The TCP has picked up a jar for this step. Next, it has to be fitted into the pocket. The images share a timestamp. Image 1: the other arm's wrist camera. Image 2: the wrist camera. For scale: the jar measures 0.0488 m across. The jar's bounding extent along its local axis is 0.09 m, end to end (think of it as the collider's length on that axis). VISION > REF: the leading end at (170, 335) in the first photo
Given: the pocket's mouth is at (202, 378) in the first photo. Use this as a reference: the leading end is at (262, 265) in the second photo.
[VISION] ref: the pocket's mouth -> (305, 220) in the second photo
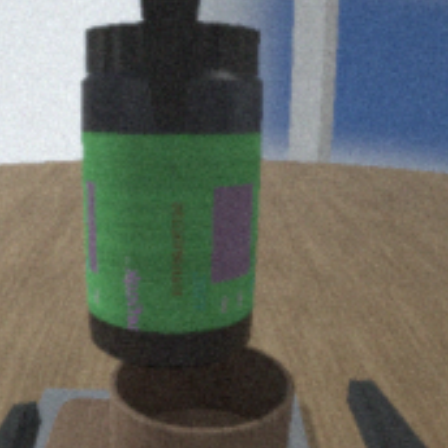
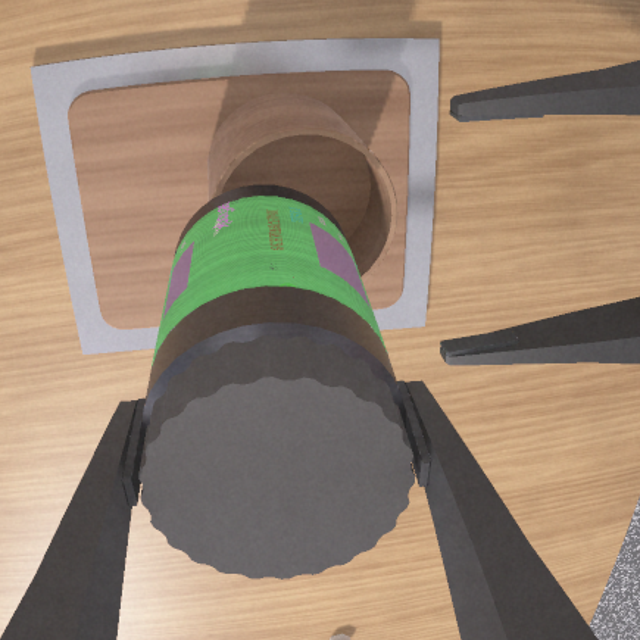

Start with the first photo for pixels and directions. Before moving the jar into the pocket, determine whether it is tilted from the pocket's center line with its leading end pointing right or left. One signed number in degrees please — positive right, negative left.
0
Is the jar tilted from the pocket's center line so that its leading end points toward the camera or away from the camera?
toward
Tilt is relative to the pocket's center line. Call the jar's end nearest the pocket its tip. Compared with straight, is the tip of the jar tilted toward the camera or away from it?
The tip is tilted 3° toward the camera.
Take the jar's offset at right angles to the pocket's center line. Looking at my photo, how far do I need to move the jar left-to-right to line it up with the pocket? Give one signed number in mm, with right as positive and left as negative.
+9 mm
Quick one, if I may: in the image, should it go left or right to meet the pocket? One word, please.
right
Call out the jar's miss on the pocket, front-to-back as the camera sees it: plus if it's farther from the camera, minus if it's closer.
+13 mm
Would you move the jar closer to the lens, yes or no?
Yes
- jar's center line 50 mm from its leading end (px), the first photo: (171, 171)
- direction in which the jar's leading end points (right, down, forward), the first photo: [0.00, 0.89, 0.45]
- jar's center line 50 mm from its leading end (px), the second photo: (269, 363)
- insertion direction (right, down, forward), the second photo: [-0.06, -0.54, 0.84]
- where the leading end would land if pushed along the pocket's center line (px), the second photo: (260, 255)
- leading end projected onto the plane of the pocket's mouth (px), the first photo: (170, 356)
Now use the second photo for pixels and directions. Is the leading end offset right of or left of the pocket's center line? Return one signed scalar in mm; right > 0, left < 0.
-15
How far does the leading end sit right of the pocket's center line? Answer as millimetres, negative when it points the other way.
-15
